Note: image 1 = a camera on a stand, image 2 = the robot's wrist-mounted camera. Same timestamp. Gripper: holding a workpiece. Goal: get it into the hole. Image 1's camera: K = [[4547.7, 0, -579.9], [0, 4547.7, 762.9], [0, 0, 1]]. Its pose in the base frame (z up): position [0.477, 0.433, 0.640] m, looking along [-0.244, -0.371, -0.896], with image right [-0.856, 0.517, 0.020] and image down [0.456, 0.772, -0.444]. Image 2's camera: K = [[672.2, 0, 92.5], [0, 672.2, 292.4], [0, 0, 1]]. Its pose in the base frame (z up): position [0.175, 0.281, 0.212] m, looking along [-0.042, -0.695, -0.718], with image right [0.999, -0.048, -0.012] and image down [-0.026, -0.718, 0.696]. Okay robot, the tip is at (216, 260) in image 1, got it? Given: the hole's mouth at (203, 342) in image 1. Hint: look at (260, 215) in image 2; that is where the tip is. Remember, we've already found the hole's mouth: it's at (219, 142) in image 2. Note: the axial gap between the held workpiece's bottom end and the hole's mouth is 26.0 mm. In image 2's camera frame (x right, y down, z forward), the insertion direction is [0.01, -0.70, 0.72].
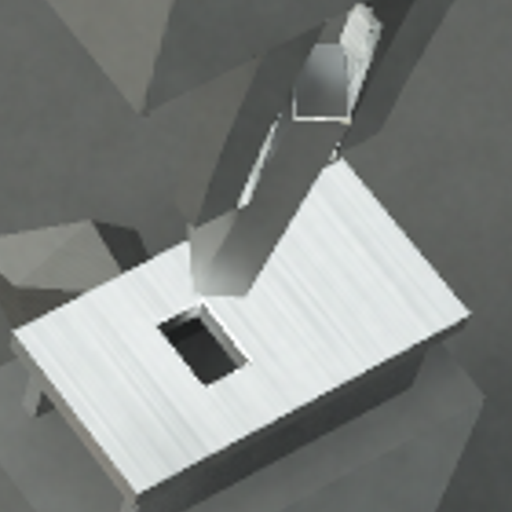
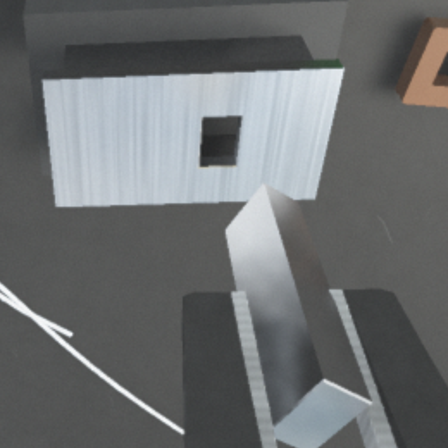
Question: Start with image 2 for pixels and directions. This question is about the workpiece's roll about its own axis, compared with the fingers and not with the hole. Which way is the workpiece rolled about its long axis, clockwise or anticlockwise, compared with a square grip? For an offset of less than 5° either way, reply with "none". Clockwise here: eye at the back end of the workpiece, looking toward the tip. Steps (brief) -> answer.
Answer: Across its tip, its midline runs from (241, 238) to (280, 191)
Square in the fingers, that would run from (257, 241) to (264, 187)
So it's rolled about 31° clockwise
Answer: clockwise
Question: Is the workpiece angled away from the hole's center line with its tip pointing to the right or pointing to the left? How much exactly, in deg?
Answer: 0°
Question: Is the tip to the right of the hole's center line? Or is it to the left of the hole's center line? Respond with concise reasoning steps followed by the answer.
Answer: Tip at (260, 215), hole at (219, 142)
Gap along the axis ≈ 26.0 mm
Pushed straight in, it lands at (239, 138)
Its miss has a component of 20.5 px to the right
Scale that way ≈ 4.96 px/mm
Offset = 20.5 / 4.96 = 4.1 mm
Answer: right
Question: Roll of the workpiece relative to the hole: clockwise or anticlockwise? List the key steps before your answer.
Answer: Across its tip, its midline runs from (241, 238) to (280, 191)
Matched to the hole, that would run from (257, 241) to (264, 187)
So it's rolled about 31° clockwise
Answer: clockwise
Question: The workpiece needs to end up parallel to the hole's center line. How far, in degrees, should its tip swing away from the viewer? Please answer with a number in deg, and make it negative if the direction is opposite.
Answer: -7
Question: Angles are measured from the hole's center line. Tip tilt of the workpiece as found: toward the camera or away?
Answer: As found, the tip is tilted 7° away from the camera.
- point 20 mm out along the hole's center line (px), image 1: (228, 266)
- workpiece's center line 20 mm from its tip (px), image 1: (257, 189)
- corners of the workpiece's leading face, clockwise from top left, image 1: (187, 221), (240, 225), (245, 298), (191, 295)
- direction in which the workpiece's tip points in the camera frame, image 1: [-0.11, 0.37, 0.92]
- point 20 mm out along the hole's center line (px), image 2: (233, 200)
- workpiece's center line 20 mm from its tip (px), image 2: (279, 281)
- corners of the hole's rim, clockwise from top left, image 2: (202, 117), (242, 116), (236, 166), (198, 167)
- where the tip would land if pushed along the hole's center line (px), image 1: (183, 359)
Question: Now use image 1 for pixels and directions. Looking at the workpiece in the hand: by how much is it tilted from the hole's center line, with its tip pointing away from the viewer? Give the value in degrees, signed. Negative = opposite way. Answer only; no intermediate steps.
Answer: 3
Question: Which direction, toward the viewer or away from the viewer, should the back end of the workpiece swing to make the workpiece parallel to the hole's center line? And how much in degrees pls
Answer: 3° away
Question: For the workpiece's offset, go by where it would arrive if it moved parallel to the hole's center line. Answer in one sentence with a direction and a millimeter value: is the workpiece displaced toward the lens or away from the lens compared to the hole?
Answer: It is displaced 3.7 mm toward the lens.
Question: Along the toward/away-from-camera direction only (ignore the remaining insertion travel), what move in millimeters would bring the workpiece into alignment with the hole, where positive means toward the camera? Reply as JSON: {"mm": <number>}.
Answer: {"mm": -3.7}
